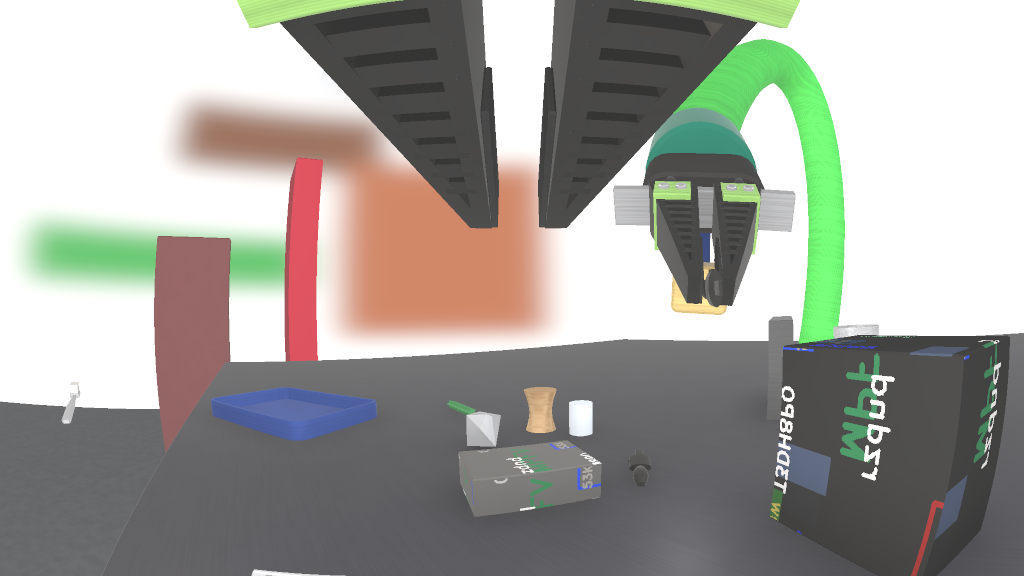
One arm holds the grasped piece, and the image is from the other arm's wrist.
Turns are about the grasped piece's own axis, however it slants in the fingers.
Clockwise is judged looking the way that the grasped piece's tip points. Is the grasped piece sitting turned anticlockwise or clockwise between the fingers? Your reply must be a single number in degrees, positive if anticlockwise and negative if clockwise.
-7

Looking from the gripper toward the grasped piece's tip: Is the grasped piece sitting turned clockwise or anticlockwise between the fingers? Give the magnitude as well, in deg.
7° clockwise
